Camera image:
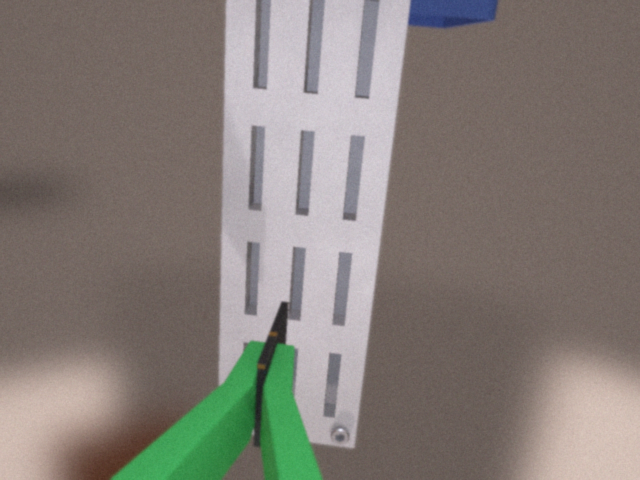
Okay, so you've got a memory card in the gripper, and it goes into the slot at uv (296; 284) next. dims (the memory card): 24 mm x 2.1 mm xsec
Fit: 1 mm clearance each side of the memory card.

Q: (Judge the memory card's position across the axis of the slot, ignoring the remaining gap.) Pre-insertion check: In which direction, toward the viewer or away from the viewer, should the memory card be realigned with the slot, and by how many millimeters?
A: Toward the viewer, 7 mm
